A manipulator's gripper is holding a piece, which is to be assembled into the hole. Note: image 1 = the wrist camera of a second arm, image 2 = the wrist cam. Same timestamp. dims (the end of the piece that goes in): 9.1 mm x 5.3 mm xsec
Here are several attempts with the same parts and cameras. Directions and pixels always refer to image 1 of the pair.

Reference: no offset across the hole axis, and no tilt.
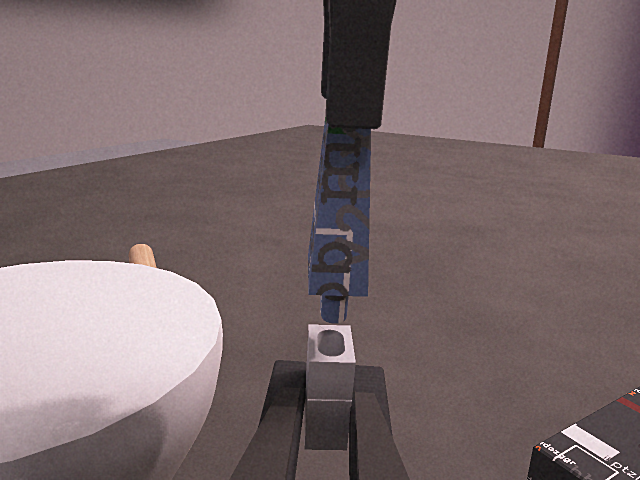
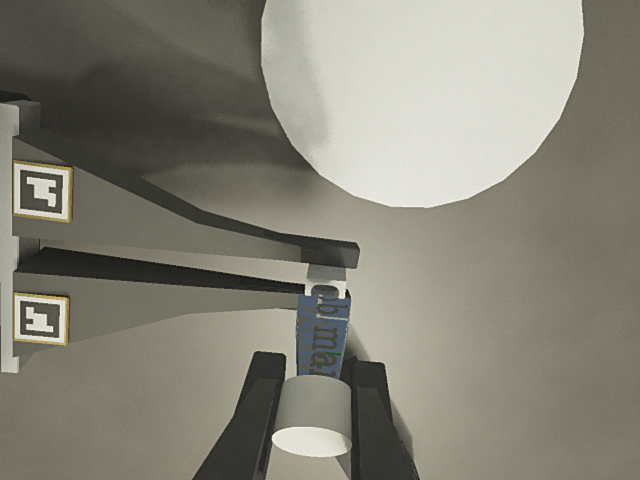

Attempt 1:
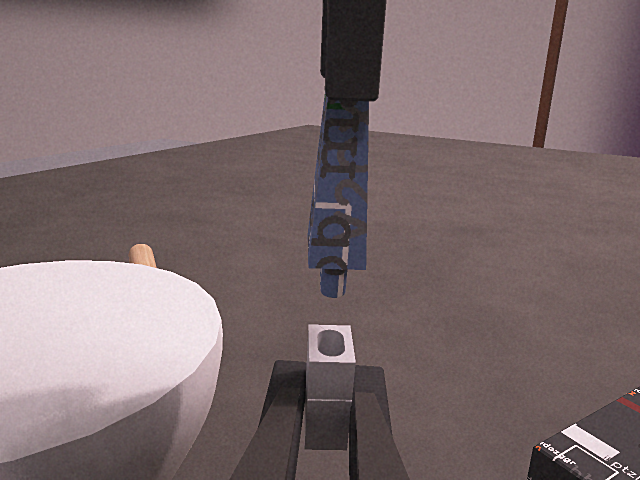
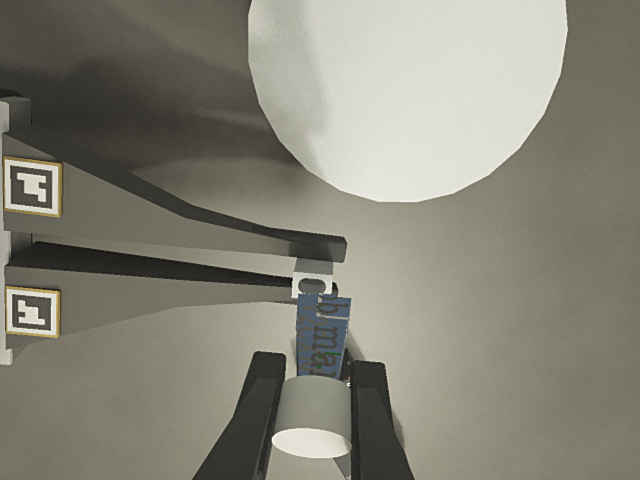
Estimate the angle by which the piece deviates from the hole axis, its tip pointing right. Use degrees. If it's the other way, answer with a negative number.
0

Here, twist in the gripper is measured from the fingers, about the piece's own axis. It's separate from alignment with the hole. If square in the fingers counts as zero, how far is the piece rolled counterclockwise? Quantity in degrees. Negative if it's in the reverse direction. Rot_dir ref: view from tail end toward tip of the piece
0

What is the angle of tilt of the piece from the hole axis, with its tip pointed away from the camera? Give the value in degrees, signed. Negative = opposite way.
0

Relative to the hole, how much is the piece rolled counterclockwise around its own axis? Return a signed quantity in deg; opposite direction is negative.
0

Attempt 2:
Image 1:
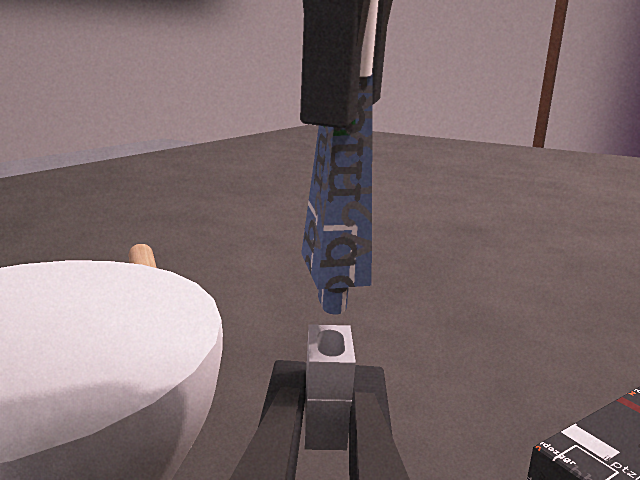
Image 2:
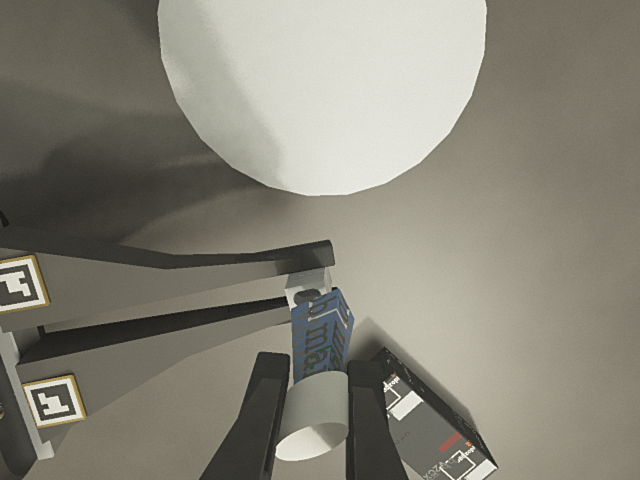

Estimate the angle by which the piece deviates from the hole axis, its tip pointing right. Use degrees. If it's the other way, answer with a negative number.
0

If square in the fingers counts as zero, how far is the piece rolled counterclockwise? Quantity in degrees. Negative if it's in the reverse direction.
30

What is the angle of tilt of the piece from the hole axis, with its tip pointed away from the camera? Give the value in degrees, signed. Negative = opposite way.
0

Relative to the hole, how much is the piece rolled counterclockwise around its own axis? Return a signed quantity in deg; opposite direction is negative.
12

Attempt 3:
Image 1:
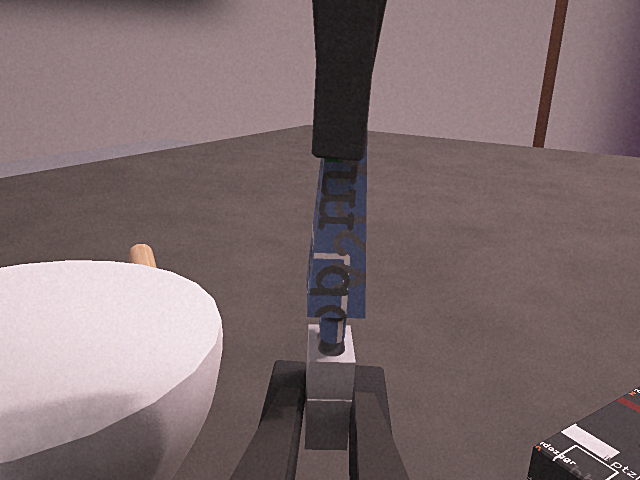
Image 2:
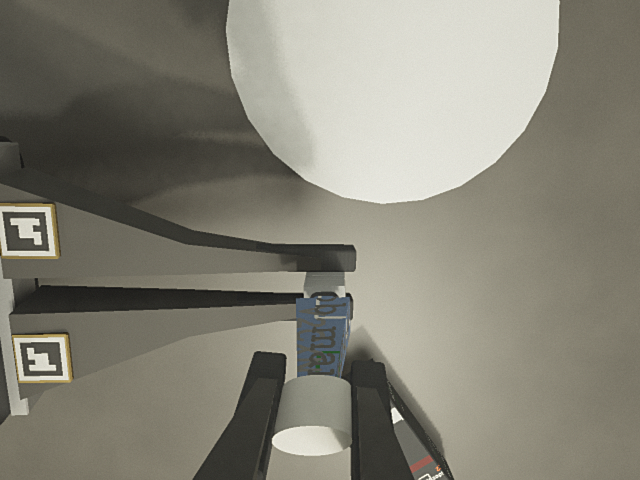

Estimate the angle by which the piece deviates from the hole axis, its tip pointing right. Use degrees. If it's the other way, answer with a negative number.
0

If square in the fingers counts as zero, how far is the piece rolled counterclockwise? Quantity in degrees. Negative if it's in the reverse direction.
7

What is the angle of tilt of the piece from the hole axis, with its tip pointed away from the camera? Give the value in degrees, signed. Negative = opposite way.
0

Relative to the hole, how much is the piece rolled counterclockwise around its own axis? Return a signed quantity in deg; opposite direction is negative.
0

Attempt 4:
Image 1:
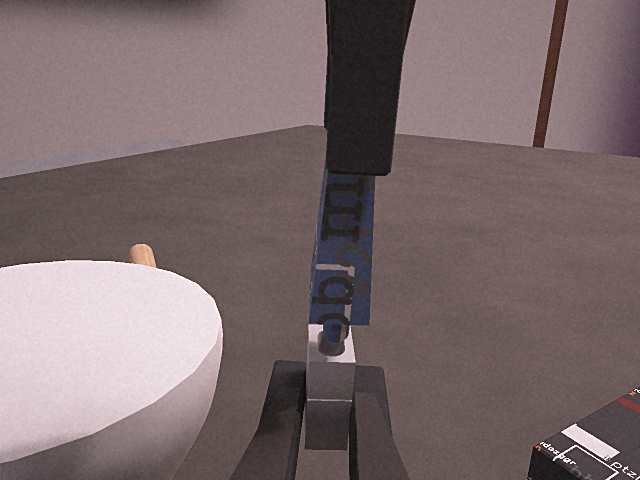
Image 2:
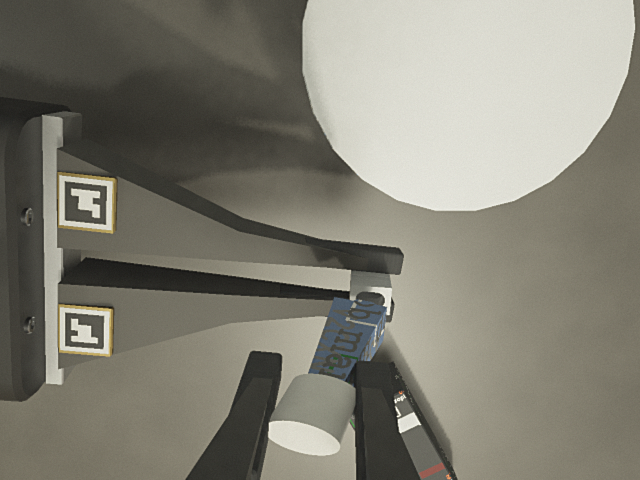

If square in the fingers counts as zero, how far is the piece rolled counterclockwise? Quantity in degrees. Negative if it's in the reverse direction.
0

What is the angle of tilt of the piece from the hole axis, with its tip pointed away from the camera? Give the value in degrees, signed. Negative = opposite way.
11

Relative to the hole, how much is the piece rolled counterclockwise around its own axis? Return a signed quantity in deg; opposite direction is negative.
-2

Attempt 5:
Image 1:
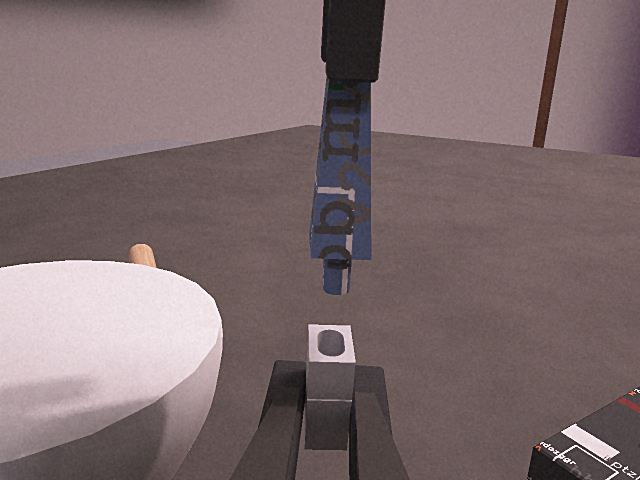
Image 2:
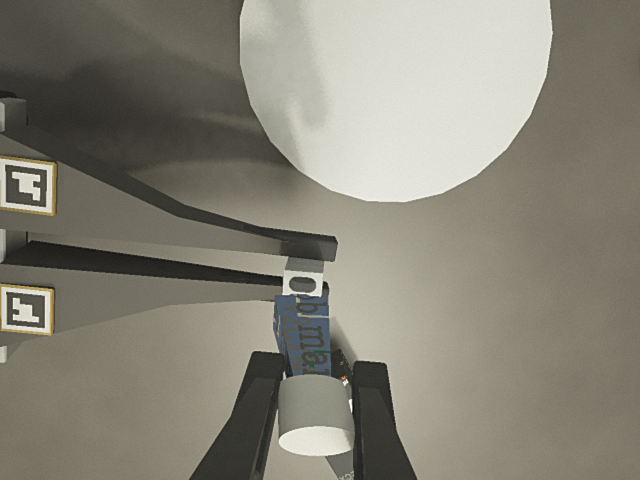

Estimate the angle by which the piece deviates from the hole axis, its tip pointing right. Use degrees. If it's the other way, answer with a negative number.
1

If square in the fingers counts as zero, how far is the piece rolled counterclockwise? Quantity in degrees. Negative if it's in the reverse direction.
0

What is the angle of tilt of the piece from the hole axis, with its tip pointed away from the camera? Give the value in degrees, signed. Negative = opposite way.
-8

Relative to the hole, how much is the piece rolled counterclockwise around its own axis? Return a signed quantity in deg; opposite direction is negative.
0
